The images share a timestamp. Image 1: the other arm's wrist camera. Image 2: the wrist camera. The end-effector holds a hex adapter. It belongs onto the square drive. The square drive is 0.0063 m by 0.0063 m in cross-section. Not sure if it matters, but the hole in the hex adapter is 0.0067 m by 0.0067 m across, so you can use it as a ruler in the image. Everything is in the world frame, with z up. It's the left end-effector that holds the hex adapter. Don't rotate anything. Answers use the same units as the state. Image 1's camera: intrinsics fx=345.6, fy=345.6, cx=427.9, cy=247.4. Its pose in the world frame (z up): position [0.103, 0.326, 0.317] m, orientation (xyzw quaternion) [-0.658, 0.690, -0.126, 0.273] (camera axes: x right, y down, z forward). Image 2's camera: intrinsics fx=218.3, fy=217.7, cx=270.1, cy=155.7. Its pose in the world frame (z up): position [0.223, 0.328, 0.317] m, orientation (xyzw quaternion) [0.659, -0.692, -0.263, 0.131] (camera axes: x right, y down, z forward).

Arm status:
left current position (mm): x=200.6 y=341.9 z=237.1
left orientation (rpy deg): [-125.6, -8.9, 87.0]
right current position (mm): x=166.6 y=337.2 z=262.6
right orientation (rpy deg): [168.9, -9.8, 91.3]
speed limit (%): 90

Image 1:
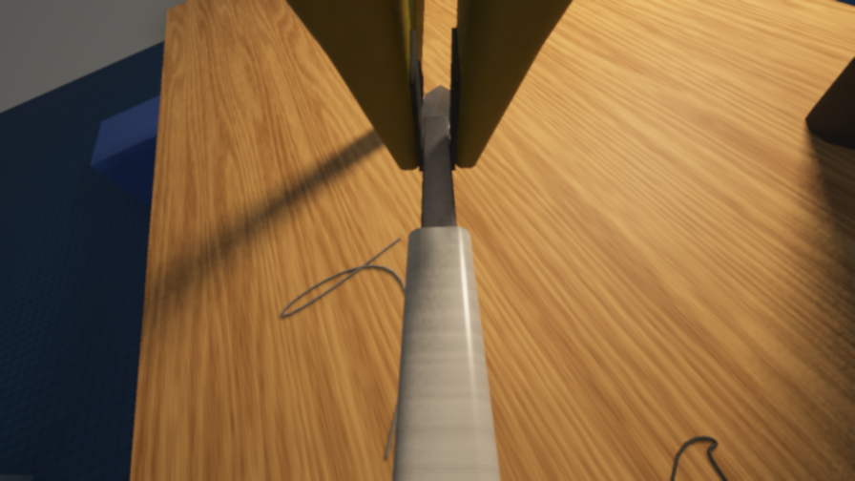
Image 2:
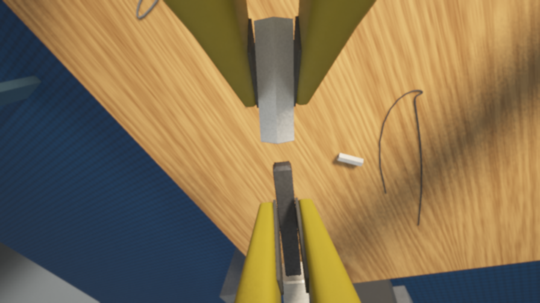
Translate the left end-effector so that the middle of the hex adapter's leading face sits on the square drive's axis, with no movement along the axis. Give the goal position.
x=203.2 y=339.2 z=248.2
